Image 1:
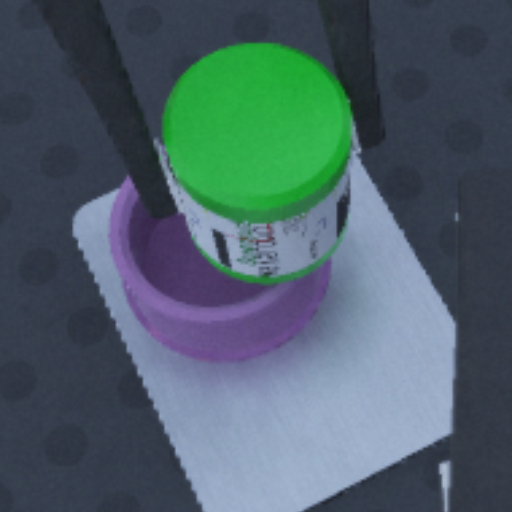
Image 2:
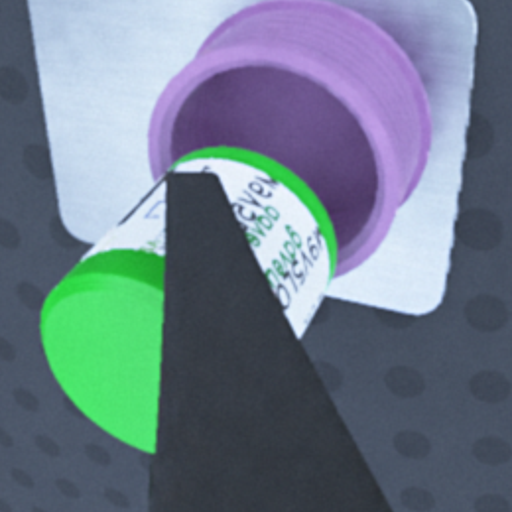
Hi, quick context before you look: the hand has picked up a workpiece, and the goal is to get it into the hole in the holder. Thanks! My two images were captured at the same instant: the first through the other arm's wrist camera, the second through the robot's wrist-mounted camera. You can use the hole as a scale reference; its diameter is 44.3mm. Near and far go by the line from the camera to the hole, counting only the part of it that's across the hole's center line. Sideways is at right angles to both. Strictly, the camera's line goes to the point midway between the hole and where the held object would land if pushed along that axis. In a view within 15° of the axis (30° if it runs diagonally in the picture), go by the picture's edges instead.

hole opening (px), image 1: (213, 223)
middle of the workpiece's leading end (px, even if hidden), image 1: (268, 212)
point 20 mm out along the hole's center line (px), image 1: (201, 187)
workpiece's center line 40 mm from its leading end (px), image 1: (259, 135)
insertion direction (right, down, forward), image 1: [0.00, 0.37, 0.93]
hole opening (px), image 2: (267, 173)
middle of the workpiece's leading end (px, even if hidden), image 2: (246, 230)
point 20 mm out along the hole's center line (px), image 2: (229, 224)
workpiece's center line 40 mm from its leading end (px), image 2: (155, 352)
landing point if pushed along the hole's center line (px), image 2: (248, 227)
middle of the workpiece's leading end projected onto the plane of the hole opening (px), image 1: (269, 213)
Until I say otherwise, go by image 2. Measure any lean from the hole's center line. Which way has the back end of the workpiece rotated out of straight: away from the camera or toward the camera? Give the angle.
Away from the camera, 2.7°
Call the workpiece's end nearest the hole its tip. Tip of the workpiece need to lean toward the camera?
No
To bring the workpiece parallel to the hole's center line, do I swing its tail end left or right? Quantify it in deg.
right, 0.9°
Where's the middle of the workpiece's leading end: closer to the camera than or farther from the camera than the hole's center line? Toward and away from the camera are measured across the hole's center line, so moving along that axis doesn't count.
farther
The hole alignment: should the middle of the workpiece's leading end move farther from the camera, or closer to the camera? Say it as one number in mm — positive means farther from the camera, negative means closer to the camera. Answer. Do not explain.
-13.9
